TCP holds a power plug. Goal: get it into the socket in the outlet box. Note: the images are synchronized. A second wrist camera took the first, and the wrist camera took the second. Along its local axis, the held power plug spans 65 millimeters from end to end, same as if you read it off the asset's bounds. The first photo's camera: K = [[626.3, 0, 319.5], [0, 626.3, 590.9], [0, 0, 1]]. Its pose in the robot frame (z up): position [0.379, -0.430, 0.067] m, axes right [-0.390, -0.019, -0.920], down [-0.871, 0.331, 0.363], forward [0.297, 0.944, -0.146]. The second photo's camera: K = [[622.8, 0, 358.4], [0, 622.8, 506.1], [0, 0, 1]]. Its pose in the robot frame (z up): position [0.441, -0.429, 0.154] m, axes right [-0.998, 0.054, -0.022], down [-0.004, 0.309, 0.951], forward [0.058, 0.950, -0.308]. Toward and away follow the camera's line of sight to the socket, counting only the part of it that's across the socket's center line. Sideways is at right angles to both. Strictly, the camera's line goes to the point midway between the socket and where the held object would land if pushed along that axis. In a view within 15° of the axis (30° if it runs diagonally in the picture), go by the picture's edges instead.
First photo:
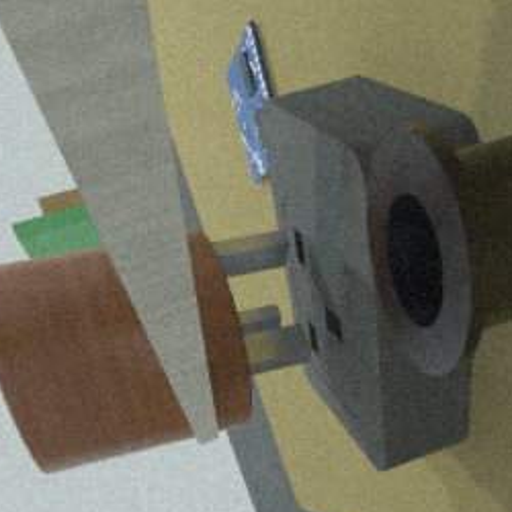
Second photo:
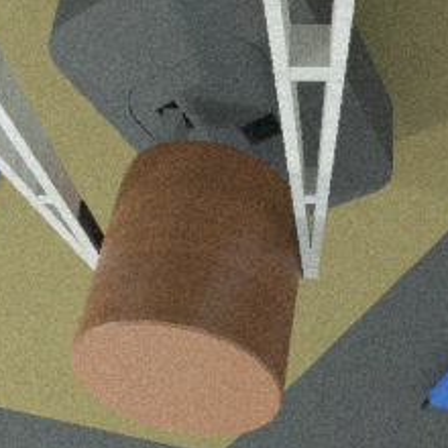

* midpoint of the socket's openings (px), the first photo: (321, 311)
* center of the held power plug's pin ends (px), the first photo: (295, 317)
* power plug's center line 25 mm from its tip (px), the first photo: (192, 339)
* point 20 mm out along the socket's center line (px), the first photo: (241, 337)
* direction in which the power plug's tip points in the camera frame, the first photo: [0.93, -0.30, 0.22]
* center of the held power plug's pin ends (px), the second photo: (226, 165)
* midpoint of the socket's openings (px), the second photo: (236, 141)
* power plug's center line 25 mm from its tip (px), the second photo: (210, 241)
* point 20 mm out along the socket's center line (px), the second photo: (229, 205)
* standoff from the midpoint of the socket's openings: 6 mm
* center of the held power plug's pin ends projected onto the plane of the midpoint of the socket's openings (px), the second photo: (228, 147)
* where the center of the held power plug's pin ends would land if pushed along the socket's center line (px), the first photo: (317, 309)
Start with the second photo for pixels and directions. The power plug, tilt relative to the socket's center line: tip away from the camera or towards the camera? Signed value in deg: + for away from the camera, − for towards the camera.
+4
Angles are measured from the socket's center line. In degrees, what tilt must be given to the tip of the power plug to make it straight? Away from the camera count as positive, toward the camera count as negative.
-4°
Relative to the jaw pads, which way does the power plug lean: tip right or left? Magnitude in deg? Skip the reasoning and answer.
4° right
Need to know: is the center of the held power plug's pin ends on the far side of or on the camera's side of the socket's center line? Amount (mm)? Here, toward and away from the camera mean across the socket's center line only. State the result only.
3 mm to the far side
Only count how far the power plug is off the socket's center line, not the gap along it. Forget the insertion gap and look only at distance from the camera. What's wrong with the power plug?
Too far from the camera.
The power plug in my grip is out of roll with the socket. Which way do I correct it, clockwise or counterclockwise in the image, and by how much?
Counterclockwise, by 26°.
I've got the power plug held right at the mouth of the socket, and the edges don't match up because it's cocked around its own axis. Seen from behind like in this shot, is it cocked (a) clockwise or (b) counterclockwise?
a
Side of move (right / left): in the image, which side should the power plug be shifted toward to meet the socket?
Right
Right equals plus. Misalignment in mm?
-2 mm
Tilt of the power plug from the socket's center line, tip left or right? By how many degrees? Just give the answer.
4° right
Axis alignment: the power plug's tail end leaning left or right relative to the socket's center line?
left
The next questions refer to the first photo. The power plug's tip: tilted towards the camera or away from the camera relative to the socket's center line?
away
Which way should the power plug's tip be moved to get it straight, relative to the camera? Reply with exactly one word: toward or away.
toward
